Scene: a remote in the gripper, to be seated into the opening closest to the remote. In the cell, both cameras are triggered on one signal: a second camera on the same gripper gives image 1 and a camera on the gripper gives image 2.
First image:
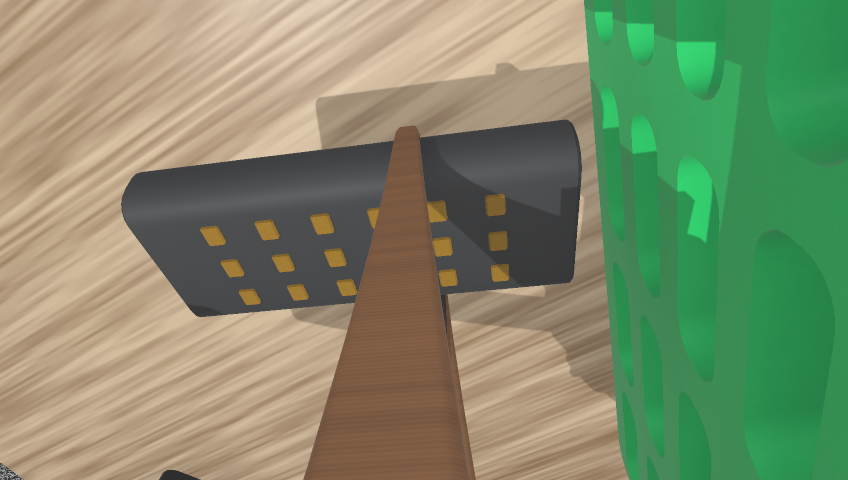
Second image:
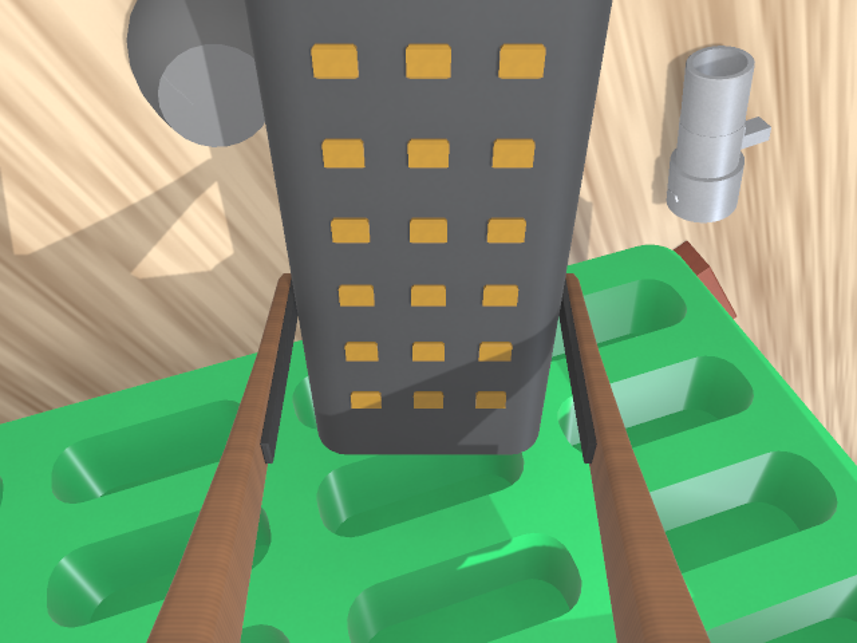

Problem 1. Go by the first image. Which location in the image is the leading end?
(571, 207)

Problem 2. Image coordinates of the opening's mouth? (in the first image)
(645, 209)

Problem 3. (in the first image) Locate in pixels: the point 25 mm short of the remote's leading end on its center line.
(459, 219)

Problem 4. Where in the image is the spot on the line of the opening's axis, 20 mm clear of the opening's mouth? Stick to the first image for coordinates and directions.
(553, 225)

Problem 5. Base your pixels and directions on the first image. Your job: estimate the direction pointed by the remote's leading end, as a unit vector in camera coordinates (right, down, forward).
[0.99, -0.10, -0.10]

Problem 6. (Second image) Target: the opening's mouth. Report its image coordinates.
(420, 477)

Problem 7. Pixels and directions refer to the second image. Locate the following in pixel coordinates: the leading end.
(428, 423)

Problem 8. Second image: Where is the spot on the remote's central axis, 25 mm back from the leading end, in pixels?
(428, 332)

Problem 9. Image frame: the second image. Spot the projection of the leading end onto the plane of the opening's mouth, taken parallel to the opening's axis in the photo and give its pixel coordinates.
(434, 468)

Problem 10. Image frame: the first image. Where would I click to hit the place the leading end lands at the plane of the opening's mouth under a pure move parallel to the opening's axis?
(643, 194)

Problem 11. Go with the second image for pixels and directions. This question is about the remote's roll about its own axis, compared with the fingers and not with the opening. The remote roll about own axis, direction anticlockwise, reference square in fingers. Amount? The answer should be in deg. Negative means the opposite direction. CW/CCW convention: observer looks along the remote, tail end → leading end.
0

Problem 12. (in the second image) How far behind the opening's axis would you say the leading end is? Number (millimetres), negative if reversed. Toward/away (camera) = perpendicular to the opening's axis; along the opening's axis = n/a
1.7

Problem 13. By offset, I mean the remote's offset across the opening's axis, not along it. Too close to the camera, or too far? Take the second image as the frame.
Too far.

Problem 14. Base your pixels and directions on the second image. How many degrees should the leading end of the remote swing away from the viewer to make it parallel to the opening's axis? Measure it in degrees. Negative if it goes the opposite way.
1

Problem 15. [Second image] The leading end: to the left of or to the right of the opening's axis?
Right

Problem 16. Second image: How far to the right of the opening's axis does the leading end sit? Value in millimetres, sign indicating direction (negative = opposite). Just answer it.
3.0

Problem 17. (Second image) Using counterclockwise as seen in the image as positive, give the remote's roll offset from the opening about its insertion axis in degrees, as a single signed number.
-17

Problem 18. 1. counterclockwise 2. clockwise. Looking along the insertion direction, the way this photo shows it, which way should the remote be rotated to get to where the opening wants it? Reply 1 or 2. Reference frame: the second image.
1

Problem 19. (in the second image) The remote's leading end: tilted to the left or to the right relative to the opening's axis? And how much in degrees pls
5° left

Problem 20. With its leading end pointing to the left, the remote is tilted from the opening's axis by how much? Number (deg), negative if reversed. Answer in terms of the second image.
5

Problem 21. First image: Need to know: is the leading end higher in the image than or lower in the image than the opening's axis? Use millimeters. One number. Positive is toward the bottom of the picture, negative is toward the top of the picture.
-3.4

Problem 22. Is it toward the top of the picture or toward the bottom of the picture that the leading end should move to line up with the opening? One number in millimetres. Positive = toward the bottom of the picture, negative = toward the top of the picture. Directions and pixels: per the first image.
3.4

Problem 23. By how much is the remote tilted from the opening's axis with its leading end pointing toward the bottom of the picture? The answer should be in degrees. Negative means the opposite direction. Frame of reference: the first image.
4
